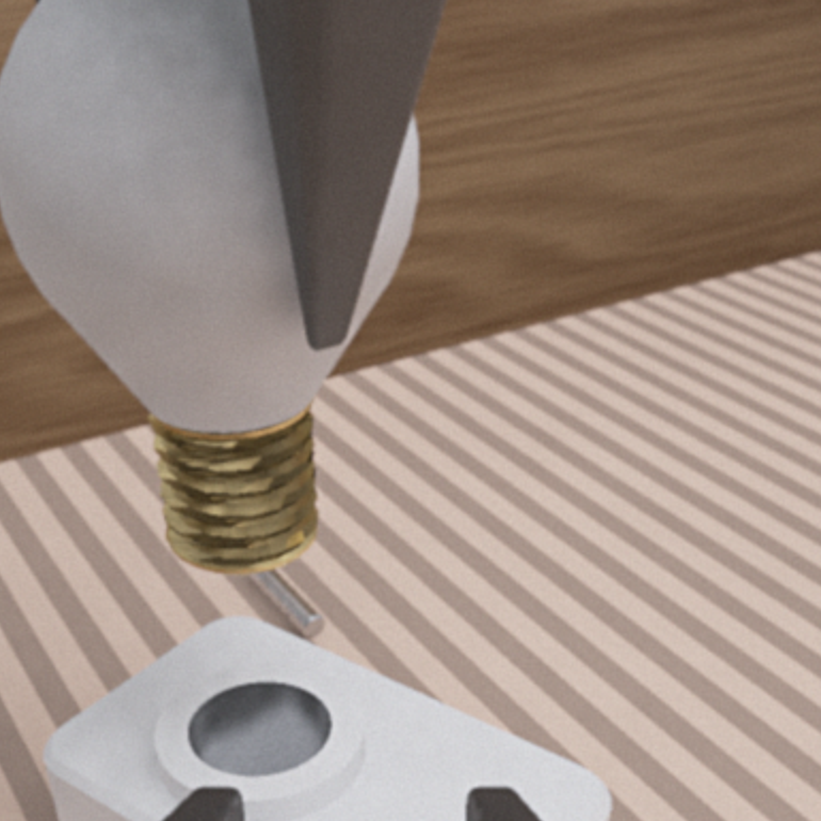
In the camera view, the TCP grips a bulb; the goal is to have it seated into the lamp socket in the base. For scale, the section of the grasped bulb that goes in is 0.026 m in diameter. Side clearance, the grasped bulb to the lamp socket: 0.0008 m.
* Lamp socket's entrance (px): (260, 726)
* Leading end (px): (243, 535)
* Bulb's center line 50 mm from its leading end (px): (216, 237)
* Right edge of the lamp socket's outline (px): (331, 719)
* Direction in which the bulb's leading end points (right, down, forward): [0.01, 0.79, 0.61]
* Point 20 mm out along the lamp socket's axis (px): (251, 642)
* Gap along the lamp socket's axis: 43 mm
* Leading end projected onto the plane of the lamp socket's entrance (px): (262, 730)

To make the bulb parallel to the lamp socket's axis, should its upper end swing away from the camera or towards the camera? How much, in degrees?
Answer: Away, 1°

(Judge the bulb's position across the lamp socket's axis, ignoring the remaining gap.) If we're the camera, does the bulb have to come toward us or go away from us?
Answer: away from us

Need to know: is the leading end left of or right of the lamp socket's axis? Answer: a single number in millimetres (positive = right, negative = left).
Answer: 0
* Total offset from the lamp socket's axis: 1 mm
